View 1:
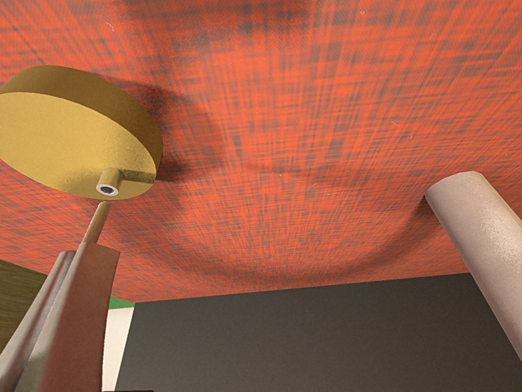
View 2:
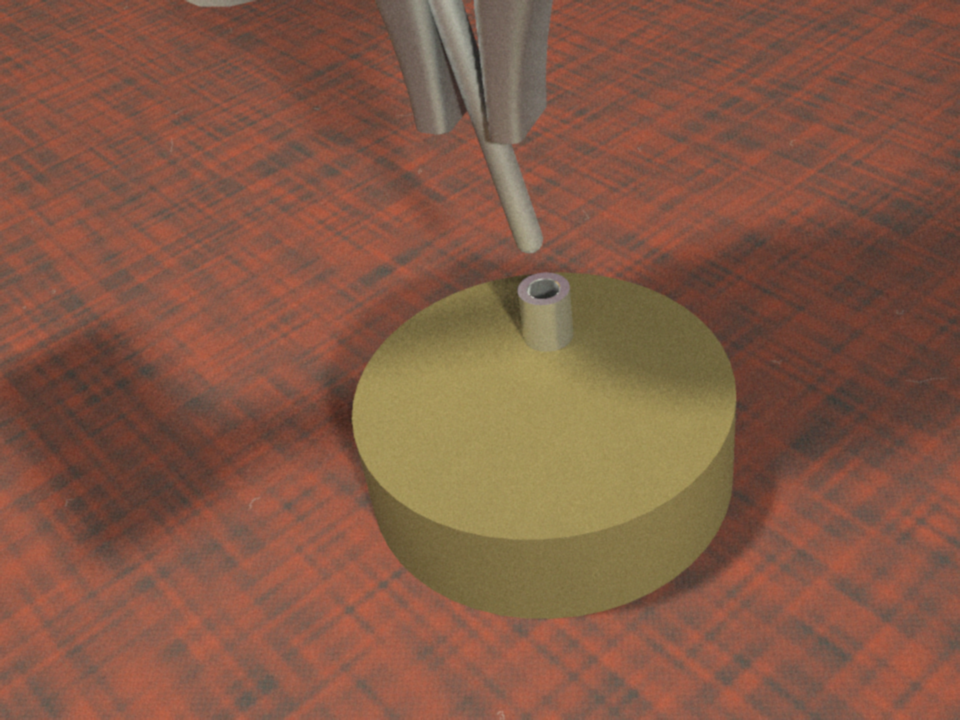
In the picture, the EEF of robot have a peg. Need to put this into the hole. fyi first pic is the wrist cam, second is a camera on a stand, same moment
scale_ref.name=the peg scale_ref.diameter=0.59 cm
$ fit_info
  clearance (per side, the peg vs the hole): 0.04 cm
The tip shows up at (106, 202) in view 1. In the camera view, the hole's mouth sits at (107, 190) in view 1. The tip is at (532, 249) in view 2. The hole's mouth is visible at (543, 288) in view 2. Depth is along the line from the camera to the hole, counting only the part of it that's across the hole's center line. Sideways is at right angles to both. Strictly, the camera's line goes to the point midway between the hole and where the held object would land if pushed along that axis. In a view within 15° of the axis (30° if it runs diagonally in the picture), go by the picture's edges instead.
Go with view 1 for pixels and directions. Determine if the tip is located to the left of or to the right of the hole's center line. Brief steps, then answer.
Tip at (106, 202), hole at (107, 190)
Gap along the axis ≈ 9.0 mm
Pushed straight in, it lands at (111, 189)
Its miss has a component of 3.9 px right
Scale that way ≈ 2.05 px/mm
Offset = 3.9 / 2.05 = 1.9 mm
Answer: Right
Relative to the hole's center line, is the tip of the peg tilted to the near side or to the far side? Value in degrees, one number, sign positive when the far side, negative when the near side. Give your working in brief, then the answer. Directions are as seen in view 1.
Tip at (106, 202)
20 mm back along its center line: (94, 231)
If it were straight, that would be at (93, 235)
The difference has a component of 3.1 px to the near side
At about 0.83 px/mm, that's 3.1 / 0.83 = 3.7 mm
Its tail end leans asin(3.7 / 20) = 11° that way, so its tip points to the far side
Answer: 11
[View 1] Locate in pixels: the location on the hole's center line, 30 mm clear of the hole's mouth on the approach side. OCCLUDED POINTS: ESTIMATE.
(87, 237)
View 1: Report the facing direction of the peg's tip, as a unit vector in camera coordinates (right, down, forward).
[-0.18, -0.70, 0.69]
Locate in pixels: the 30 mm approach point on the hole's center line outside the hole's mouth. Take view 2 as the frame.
(531, 169)
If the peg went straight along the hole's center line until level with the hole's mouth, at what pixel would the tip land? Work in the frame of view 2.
(536, 283)
